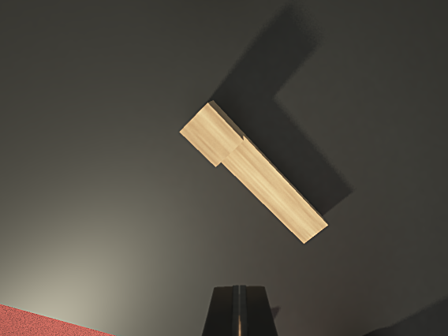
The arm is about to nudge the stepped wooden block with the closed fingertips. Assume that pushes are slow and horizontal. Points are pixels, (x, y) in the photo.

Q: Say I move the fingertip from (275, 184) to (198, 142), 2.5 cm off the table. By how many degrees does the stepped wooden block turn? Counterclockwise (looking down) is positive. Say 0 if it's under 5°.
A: 0
